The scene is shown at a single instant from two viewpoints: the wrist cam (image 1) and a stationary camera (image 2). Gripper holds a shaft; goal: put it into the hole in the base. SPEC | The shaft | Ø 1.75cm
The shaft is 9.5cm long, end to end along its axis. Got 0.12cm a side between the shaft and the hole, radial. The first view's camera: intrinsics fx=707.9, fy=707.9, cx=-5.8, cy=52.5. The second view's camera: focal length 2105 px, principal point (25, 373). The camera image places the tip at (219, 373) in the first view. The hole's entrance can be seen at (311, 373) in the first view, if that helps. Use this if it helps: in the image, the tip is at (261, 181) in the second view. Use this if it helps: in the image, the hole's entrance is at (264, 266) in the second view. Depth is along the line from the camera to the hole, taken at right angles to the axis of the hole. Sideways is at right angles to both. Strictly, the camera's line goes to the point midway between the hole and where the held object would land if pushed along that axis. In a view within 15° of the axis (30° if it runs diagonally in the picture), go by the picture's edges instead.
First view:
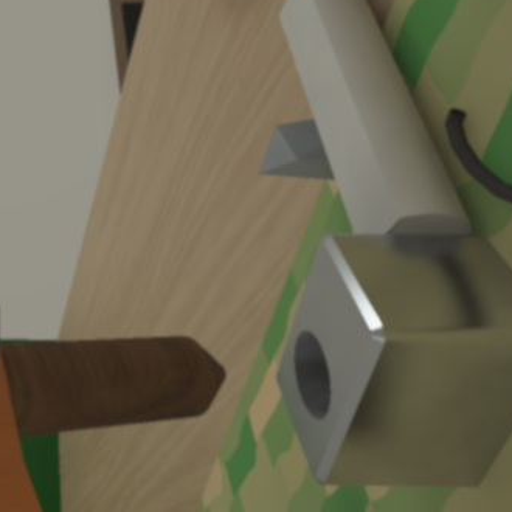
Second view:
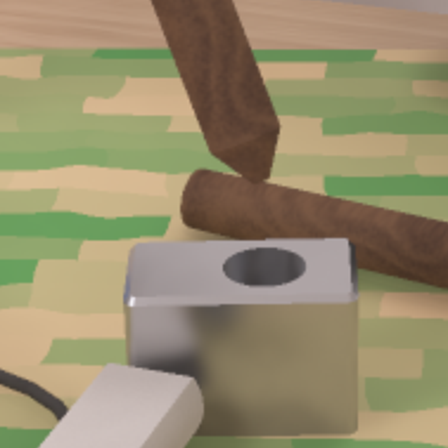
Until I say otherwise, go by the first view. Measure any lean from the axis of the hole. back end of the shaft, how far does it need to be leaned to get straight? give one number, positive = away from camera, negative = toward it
+28°
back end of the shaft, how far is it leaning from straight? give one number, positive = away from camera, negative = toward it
-28°
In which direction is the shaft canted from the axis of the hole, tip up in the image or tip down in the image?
Up
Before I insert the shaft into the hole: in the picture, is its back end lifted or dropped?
Dropped
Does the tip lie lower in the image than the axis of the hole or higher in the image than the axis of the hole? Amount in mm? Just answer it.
0.2 mm lower
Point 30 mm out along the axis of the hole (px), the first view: (188, 371)
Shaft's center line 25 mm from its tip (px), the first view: (139, 379)
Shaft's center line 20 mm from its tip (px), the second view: (230, 101)
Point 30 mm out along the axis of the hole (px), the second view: (262, 153)
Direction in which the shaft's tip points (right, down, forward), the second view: [0.37, 0.92, 0.13]
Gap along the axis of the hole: 22.5 mm
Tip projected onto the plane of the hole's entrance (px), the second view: (263, 266)
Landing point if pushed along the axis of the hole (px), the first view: (312, 374)
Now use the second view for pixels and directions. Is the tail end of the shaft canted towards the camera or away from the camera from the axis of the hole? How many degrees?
21° away
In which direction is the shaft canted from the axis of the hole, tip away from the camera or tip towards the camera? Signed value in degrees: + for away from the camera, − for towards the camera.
-21
